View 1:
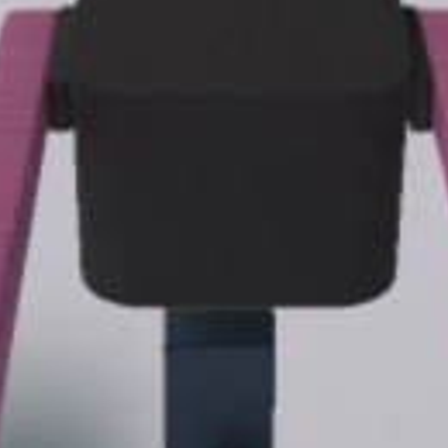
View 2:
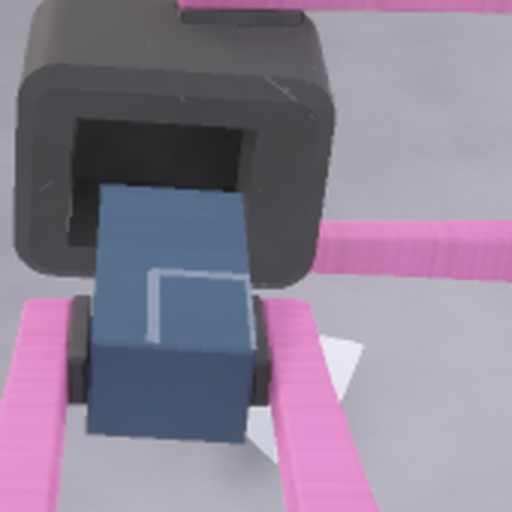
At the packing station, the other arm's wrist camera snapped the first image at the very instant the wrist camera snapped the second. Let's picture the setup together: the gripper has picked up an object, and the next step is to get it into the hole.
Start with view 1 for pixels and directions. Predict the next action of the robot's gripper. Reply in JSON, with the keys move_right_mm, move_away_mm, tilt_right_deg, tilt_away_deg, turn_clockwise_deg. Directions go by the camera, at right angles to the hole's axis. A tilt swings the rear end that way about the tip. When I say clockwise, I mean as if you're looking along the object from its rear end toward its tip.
{"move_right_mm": 1.6, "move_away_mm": 0.8, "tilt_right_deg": 0, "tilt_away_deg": 0, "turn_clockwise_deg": 0}

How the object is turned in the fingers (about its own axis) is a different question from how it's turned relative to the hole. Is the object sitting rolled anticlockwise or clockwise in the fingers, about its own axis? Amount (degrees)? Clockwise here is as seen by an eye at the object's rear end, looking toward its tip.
Clockwise, 3.5 degrees
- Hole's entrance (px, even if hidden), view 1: [236, 184]
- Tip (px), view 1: [219, 291]
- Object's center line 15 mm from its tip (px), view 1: [218, 398]
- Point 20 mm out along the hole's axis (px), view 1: [234, 335]
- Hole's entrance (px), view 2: [160, 189]
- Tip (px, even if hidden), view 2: [168, 231]
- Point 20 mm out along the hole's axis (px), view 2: [160, 273]
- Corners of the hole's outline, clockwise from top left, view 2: [73, 117], [257, 129], [242, 256], [67, 245]
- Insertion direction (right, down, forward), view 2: [0.02, -0.54, 0.84]
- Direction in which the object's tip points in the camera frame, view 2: [0.02, -0.54, 0.84]
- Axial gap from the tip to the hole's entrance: 13.3 mm
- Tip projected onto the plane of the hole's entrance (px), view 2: [167, 177]
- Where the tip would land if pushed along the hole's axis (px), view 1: [219, 189]
